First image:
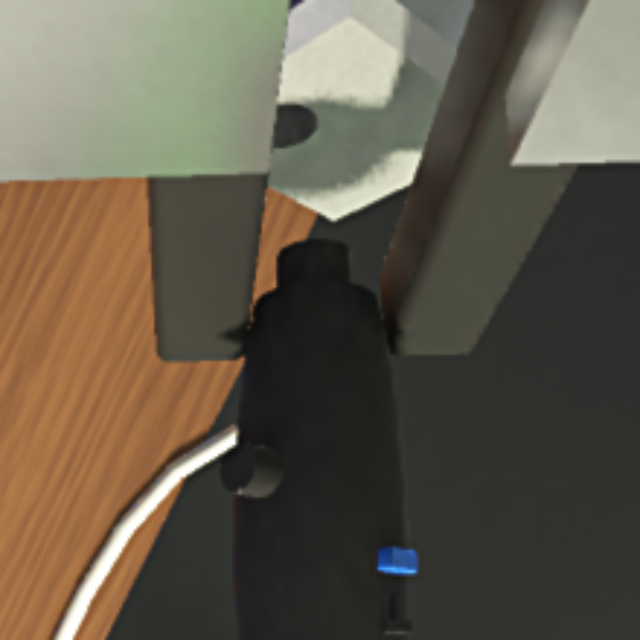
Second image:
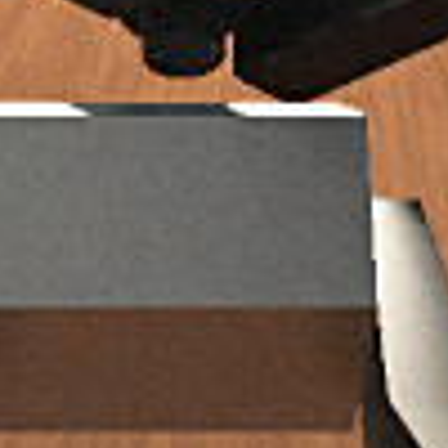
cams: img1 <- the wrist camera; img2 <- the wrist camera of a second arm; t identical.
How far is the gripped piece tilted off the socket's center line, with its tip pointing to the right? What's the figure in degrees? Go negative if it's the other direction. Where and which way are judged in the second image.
2
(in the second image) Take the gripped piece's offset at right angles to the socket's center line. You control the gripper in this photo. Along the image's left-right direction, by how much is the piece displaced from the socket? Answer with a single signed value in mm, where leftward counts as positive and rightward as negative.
+4.1 mm
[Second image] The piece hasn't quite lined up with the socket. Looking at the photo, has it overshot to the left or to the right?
It has overshot to the left.
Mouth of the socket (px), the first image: (278, 126)
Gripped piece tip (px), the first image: (313, 253)
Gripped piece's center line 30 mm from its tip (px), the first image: (320, 555)
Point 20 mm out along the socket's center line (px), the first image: (285, 319)
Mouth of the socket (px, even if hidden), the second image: (232, 190)
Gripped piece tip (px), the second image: (184, 57)
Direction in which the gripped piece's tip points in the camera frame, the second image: [0.04, 0.76, -0.65]
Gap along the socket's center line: 0.0120 m
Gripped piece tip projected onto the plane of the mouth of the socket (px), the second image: (180, 188)
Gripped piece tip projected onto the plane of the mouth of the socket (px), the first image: (309, 140)
